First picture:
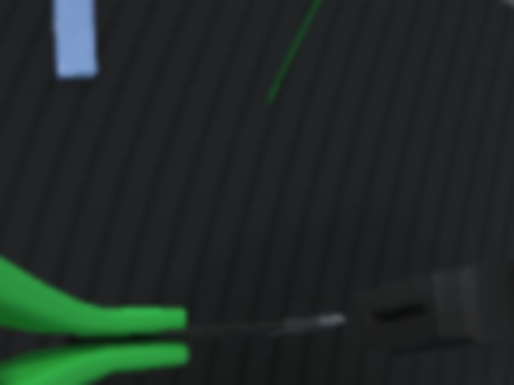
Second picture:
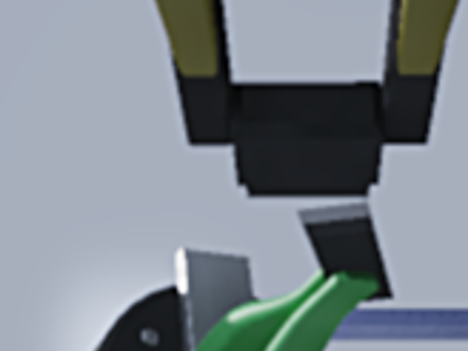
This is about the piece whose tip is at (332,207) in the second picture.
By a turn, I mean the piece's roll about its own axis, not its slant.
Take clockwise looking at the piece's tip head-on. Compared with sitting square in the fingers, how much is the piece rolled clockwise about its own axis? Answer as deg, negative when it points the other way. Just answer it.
7.0
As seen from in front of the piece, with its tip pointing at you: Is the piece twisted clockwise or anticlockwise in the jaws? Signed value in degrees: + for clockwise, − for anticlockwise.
7.0
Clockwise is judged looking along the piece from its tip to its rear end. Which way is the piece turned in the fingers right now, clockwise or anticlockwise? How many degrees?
Clockwise, 7.0°
